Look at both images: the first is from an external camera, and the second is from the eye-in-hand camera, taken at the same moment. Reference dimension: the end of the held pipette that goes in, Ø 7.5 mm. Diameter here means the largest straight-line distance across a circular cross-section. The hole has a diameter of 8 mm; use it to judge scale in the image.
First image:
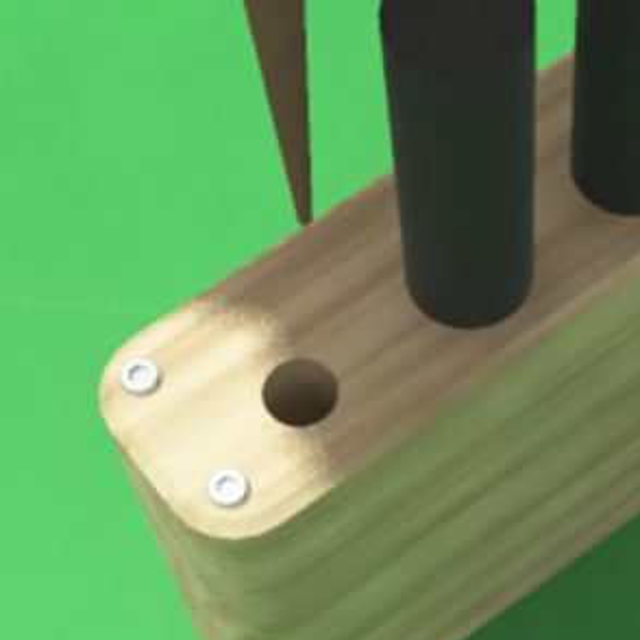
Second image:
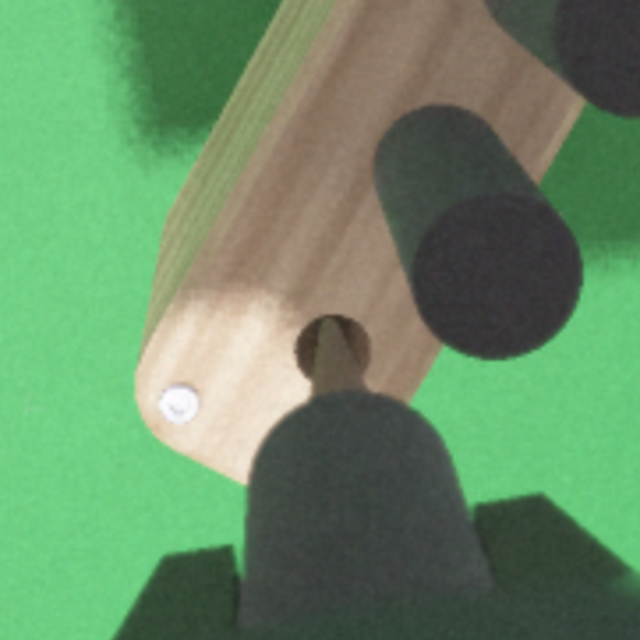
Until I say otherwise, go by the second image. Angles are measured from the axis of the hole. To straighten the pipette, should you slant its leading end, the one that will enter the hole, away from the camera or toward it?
toward

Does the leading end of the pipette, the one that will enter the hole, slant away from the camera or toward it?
away

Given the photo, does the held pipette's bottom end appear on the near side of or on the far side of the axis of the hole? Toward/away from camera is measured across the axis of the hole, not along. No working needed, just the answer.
Near side

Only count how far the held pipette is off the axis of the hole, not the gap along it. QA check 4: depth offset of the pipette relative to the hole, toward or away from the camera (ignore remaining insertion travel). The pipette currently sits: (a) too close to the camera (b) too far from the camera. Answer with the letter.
a
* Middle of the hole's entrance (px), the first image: (300, 392)
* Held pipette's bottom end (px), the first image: (305, 219)
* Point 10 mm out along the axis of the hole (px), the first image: (289, 344)
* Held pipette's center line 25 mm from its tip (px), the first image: (279, 33)
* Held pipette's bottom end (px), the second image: (329, 326)
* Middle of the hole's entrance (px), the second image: (333, 351)
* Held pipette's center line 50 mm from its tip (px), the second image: (352, 494)
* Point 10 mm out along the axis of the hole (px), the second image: (338, 382)
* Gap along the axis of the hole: 19 mm
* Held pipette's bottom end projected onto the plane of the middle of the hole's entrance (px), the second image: (320, 272)
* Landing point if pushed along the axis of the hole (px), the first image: (324, 321)
